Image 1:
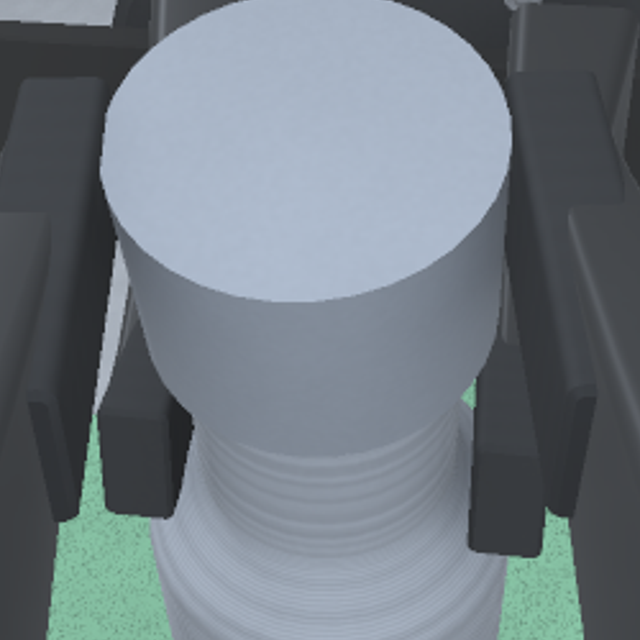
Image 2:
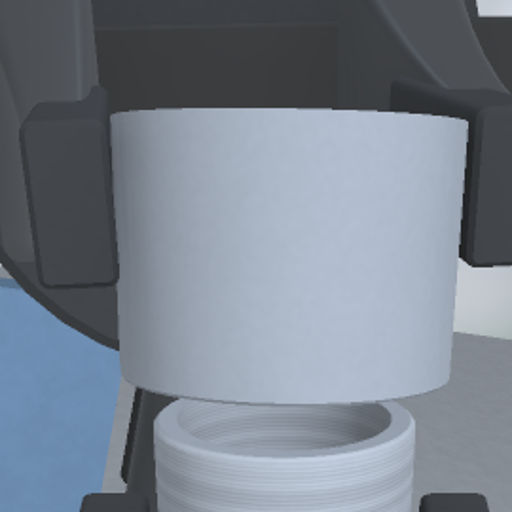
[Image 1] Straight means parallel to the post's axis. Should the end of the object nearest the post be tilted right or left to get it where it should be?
left
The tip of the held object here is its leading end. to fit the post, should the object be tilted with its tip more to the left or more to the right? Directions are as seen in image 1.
left
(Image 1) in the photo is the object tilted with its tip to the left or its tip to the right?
right
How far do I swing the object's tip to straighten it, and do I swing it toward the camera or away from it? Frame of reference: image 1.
5°, toward the camera
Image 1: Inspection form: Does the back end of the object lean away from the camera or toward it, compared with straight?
The back end leans 5° toward the camera.
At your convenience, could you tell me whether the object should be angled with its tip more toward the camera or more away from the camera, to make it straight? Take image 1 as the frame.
Toward
